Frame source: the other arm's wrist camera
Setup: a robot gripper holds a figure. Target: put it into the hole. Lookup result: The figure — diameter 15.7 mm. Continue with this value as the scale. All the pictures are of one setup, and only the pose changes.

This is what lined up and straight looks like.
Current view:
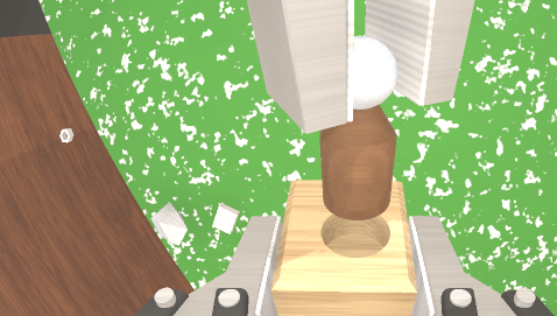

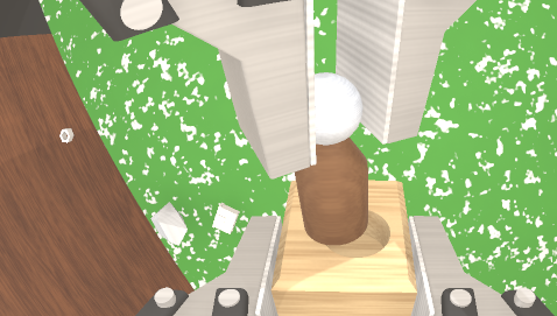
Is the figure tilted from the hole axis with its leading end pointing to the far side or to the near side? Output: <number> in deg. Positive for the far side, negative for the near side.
1
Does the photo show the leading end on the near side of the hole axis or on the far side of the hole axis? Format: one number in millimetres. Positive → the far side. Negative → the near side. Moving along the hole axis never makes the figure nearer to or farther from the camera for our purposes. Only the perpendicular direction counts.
-1.0

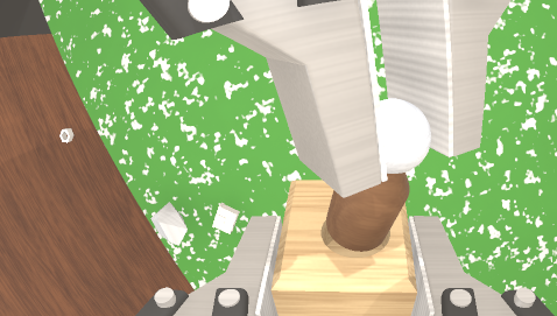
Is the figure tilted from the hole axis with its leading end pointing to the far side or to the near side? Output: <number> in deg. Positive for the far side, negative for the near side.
12
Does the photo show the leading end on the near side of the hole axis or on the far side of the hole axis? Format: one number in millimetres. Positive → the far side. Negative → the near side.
0.0

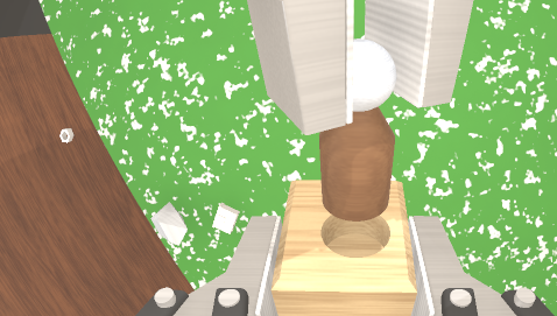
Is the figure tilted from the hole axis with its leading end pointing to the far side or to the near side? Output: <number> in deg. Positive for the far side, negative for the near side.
0
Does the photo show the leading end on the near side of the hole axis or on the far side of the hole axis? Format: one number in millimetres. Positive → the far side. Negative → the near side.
0.4

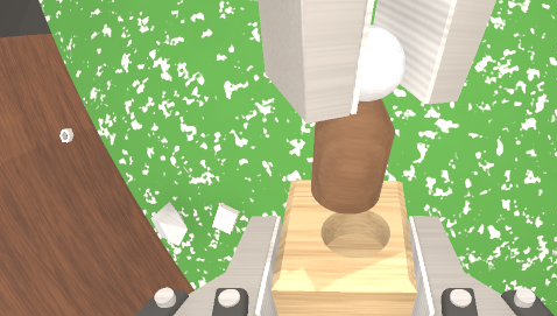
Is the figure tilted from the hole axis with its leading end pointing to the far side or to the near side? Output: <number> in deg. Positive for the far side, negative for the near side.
3
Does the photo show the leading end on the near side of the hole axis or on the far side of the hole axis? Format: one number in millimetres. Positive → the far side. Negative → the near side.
-0.8

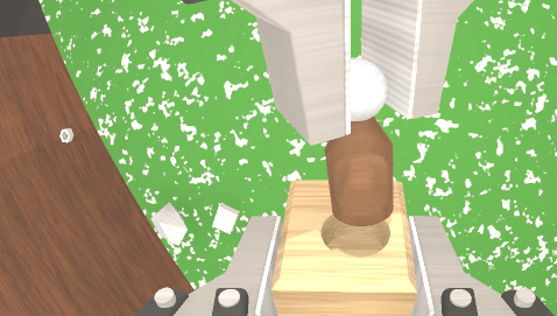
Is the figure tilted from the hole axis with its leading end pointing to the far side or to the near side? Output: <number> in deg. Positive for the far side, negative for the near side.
-8
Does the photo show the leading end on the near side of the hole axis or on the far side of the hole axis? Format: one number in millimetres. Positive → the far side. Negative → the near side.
4.2

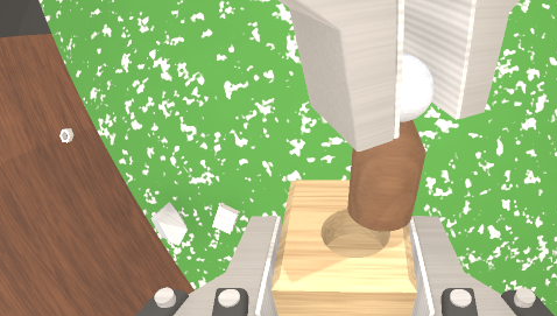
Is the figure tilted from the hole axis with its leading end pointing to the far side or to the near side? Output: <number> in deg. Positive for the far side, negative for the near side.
-6
